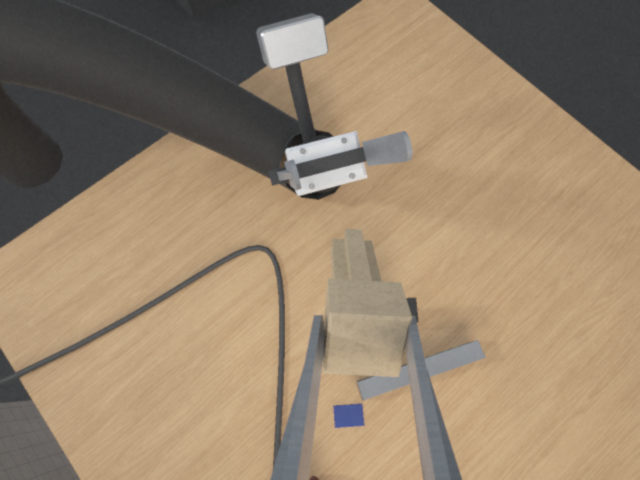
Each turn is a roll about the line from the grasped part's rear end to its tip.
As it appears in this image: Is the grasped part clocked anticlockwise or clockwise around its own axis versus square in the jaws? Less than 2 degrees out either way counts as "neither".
Clockwise
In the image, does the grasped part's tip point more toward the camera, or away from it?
Away
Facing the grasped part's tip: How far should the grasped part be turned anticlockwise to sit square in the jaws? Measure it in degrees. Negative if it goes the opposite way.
-7
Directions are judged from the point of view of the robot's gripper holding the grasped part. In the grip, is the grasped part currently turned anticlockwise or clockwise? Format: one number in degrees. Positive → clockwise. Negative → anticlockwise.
7
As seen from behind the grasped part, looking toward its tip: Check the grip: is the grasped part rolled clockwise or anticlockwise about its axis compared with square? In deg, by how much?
Clockwise, 7 degrees
